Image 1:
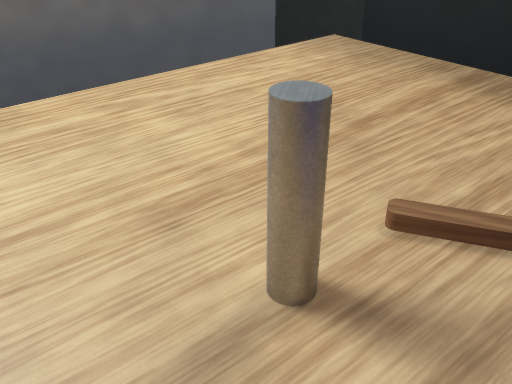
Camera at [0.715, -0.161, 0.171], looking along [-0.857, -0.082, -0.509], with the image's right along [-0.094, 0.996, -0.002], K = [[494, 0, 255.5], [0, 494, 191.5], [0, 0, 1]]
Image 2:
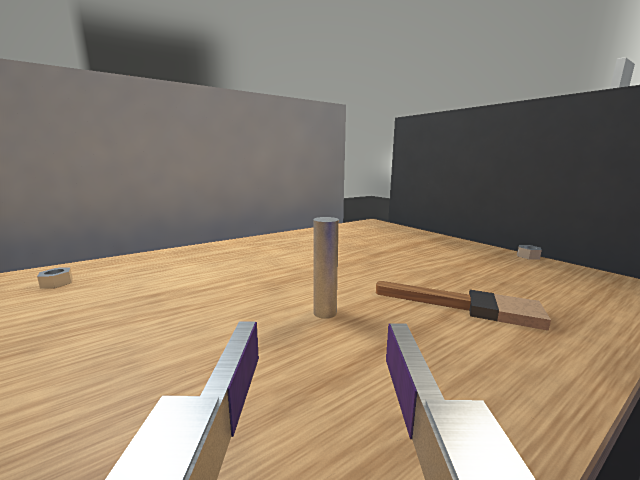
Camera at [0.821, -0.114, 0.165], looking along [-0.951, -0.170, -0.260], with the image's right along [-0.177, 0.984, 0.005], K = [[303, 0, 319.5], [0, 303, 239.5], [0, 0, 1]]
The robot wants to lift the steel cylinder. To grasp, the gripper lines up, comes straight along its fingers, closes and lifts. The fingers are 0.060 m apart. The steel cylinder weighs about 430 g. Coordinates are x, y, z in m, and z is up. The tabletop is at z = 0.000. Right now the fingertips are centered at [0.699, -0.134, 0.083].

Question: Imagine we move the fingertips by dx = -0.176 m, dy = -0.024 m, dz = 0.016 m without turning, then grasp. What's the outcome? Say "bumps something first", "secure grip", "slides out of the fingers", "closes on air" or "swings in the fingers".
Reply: secure grip

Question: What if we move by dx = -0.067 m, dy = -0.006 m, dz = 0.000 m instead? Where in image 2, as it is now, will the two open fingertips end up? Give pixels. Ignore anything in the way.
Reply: [285, 283] and [374, 284]

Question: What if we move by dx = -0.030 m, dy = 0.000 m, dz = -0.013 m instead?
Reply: [278, 331] and [383, 332]

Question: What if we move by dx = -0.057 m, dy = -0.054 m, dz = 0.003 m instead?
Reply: [213, 280] and [302, 281]

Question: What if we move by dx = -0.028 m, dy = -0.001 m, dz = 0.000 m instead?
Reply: [276, 311] and [384, 312]

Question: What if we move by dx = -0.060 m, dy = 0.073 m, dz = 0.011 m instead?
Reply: [409, 280] and [509, 281]

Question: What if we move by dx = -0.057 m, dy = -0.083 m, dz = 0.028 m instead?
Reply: [170, 241] and [259, 241]

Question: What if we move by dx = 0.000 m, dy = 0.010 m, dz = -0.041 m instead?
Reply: [280, 415] and [401, 417]

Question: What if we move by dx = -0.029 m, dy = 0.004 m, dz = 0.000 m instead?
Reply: [284, 311] and [392, 312]
